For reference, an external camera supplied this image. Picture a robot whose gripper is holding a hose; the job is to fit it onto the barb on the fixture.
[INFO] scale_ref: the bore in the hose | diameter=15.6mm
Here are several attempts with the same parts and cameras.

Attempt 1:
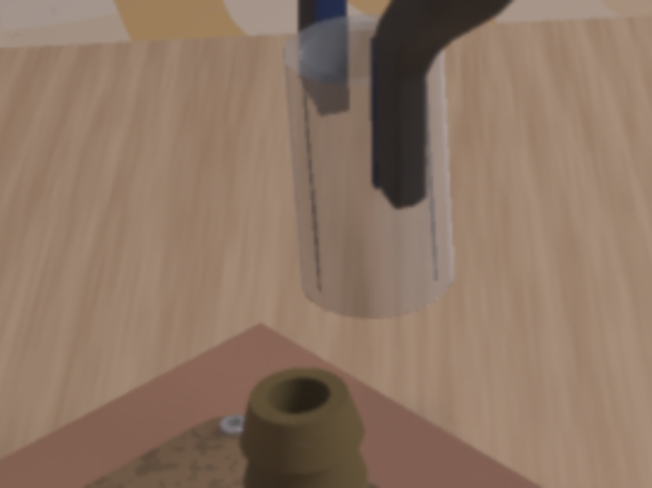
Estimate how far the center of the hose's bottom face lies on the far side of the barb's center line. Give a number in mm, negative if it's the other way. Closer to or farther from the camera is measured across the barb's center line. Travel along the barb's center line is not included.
24.6
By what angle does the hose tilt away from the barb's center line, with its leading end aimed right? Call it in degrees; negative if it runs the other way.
0

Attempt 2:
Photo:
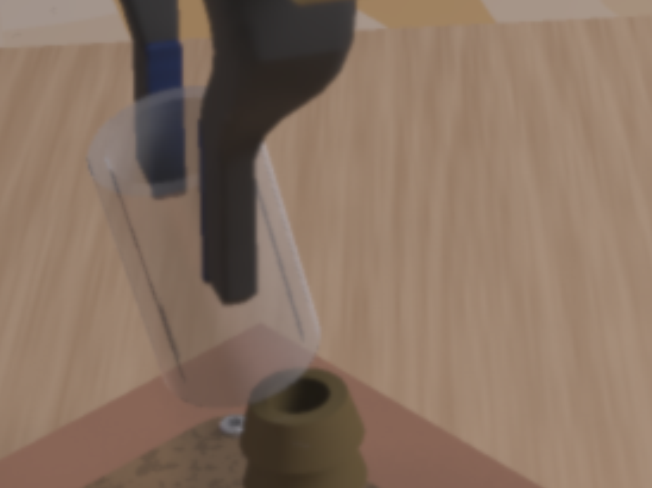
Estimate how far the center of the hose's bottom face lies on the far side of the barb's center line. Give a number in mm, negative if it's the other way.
7.5
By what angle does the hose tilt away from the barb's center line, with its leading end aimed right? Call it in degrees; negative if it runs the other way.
10

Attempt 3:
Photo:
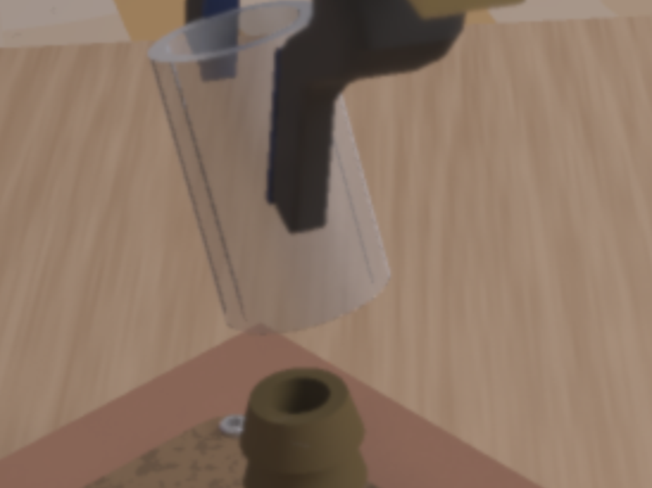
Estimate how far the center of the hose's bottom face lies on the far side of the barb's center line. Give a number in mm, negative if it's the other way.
-2.4
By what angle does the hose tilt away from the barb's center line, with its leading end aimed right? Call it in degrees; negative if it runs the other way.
10

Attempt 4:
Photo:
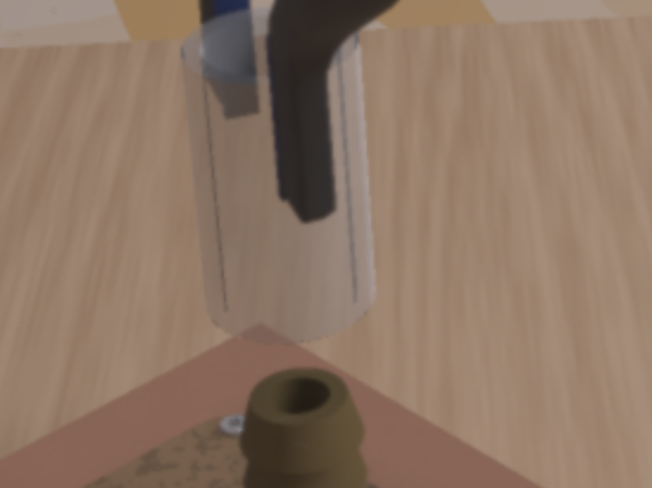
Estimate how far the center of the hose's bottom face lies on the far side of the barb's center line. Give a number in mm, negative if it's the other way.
-0.1
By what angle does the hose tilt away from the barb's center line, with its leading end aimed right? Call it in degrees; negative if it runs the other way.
0

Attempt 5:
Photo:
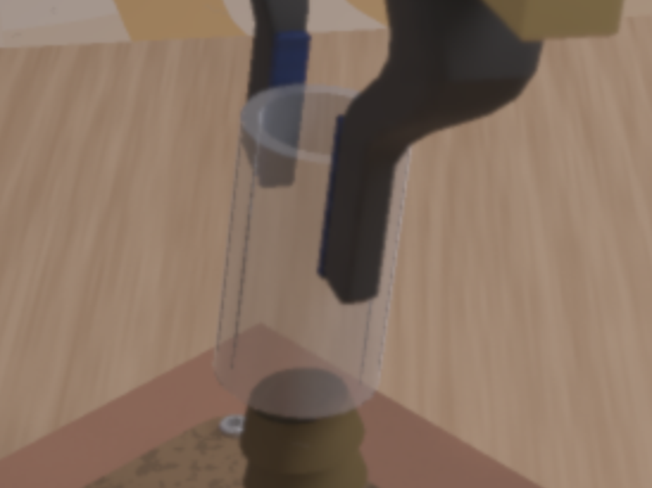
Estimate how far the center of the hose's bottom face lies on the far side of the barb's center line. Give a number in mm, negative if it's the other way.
0.0
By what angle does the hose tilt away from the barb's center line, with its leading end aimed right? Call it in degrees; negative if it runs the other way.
-10

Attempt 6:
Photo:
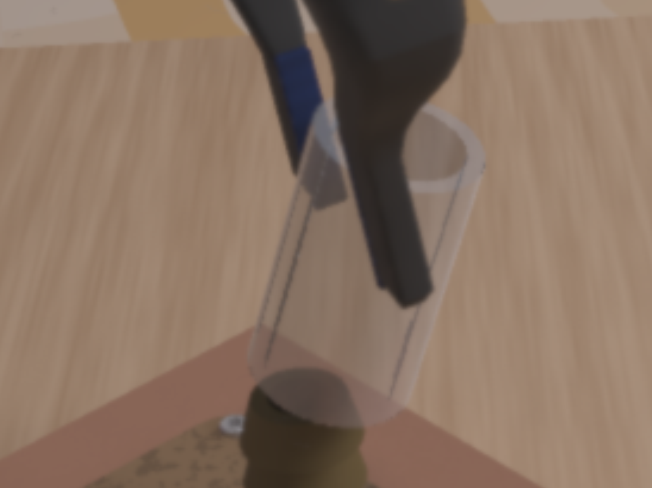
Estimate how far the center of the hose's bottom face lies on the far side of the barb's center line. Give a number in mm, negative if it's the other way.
-3.4
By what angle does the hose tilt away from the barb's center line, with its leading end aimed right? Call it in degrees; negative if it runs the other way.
-17

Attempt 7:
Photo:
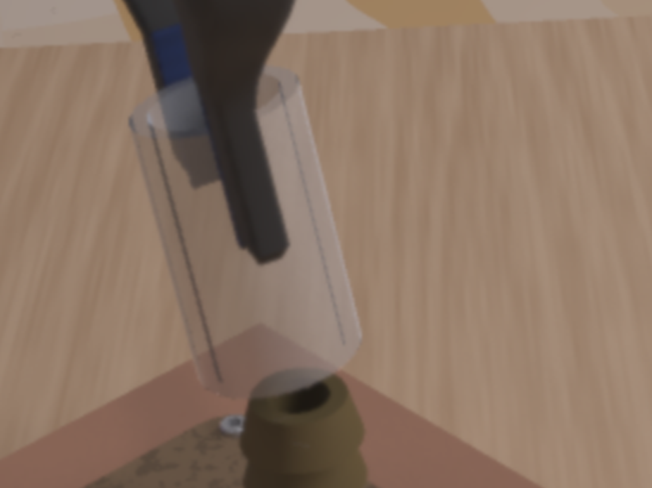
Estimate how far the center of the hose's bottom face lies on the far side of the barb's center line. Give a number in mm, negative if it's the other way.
-0.4
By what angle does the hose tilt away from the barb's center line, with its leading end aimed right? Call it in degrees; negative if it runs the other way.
9
